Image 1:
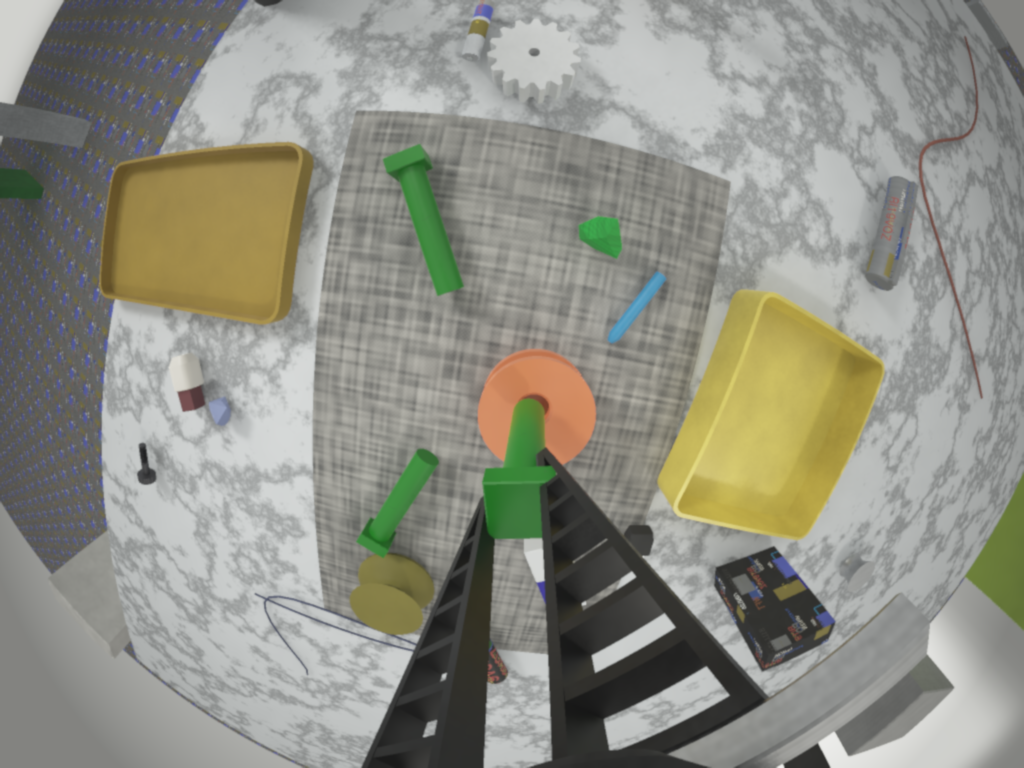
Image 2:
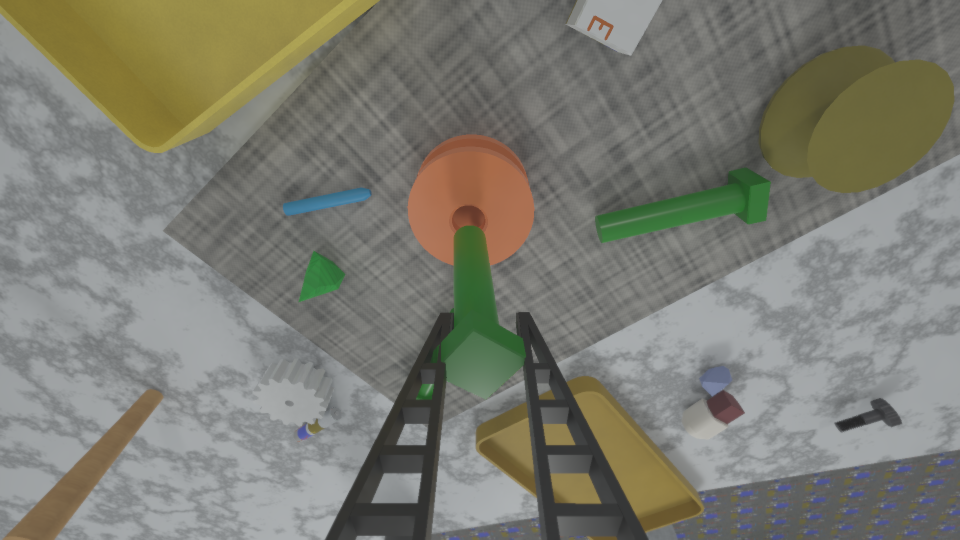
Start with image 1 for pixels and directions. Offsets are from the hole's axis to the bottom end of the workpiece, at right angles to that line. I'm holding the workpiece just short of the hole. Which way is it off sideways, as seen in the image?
Left.
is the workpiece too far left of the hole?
yes
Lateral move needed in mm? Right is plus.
2.7 mm
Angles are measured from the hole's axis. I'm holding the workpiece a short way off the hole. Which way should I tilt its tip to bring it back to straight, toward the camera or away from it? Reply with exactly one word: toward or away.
away
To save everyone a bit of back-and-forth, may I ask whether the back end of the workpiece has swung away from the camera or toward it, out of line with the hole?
Away
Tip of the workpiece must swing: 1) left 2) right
1
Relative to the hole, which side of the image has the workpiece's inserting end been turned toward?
Right
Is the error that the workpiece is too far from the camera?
No
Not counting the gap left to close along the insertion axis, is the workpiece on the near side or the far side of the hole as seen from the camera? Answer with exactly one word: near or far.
near
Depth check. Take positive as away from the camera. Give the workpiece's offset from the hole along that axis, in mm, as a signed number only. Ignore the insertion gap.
-2.5
